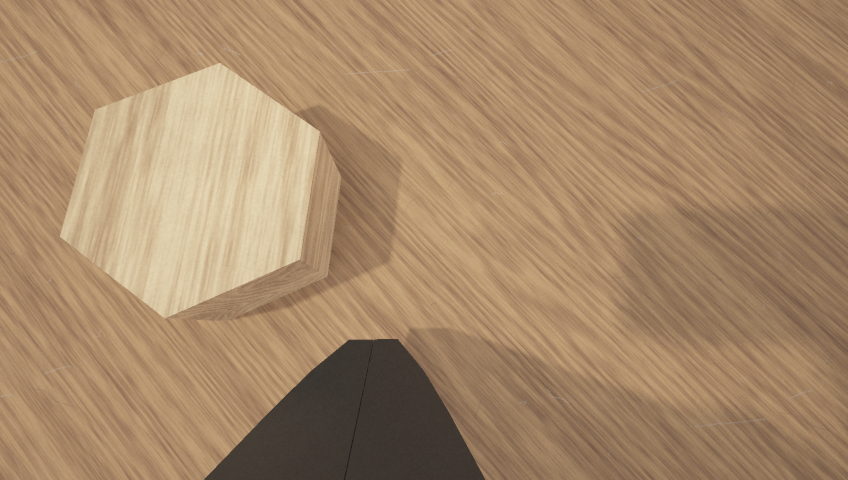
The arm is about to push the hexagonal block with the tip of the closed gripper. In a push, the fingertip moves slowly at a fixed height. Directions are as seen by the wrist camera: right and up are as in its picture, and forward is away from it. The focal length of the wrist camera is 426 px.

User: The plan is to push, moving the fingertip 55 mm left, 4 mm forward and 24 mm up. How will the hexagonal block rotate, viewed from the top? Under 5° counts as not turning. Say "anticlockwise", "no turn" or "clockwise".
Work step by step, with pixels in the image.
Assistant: The push goes from (374, 358) to (171, 265).
In the image, it goes mostly left.
The center of mass is at (223, 201). Projected to the push's height, it's at (218, 198).
The push's line passes below the center of mass.
Pushing left, below the center of mass, turns it clockwise.
Answer: clockwise

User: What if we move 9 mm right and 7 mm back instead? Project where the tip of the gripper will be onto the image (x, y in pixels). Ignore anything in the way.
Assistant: (410, 365)

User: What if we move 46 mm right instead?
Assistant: (550, 359)

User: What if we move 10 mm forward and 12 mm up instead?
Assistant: (378, 305)

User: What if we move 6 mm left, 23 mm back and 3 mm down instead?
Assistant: (330, 403)
